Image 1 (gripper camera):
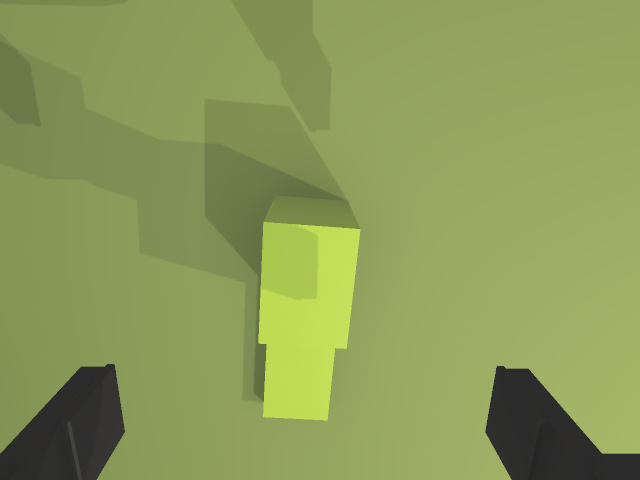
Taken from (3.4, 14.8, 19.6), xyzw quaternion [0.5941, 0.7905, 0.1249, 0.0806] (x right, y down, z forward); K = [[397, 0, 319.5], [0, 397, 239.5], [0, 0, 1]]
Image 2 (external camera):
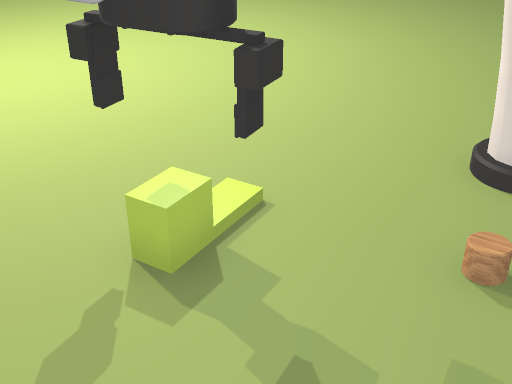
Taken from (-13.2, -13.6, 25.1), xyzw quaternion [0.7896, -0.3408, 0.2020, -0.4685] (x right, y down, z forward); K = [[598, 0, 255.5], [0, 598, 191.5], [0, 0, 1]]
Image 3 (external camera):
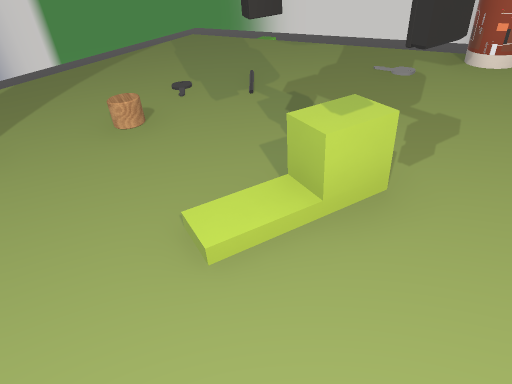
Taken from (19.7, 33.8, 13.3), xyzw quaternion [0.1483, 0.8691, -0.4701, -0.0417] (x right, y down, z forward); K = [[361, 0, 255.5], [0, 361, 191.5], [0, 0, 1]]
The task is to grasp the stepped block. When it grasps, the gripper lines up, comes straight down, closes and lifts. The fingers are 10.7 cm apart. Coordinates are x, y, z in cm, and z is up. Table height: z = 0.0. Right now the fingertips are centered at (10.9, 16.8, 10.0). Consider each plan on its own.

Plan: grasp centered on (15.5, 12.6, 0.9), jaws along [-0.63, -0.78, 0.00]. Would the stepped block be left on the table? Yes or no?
Yes

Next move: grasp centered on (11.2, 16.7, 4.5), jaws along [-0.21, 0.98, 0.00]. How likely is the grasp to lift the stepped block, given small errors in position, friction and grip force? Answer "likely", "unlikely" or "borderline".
likely

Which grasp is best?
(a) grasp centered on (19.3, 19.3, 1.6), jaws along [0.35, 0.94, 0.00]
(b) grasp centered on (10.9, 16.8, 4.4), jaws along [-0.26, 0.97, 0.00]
(b)

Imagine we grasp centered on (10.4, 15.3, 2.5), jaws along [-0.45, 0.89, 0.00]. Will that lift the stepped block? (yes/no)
yes

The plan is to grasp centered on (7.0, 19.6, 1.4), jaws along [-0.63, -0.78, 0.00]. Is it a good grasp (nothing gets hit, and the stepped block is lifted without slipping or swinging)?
No.

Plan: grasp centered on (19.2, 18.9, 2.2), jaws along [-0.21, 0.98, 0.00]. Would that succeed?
No

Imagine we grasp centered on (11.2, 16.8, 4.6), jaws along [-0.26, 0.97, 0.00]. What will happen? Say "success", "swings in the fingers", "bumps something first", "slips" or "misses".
success

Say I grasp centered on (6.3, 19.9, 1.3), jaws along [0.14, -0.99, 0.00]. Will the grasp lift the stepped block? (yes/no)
no

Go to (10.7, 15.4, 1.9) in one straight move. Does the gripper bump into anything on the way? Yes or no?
No
